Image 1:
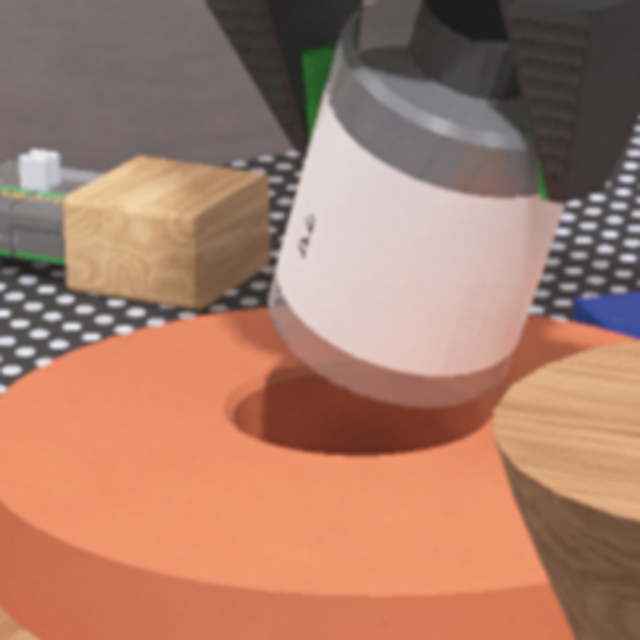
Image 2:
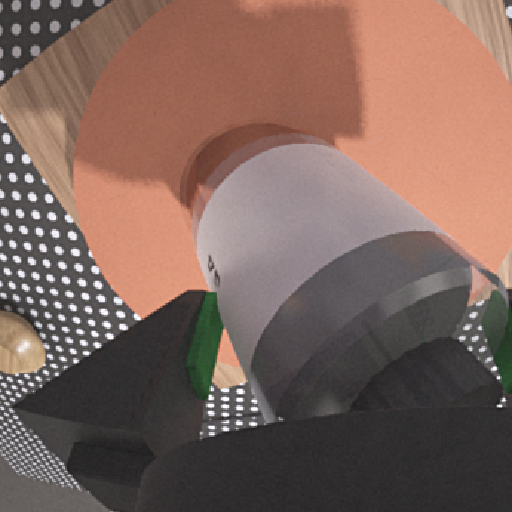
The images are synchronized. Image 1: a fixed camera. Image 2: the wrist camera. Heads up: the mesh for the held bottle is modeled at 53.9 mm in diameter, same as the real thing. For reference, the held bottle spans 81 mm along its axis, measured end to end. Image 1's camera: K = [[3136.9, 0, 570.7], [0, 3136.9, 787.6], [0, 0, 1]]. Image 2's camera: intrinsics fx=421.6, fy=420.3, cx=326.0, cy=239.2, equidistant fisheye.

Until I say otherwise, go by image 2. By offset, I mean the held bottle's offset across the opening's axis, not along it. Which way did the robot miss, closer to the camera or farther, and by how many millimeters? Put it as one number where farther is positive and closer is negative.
-4.6 mm

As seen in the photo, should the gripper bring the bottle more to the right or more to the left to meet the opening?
It should bring it more to the left.

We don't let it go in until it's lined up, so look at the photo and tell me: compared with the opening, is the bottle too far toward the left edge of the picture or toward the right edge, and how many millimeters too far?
Toward the right edge, 4.8 mm

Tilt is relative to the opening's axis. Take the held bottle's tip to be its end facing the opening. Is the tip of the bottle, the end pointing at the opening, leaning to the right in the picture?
No

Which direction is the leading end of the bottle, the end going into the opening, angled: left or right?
left

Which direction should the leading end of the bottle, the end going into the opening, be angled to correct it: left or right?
right
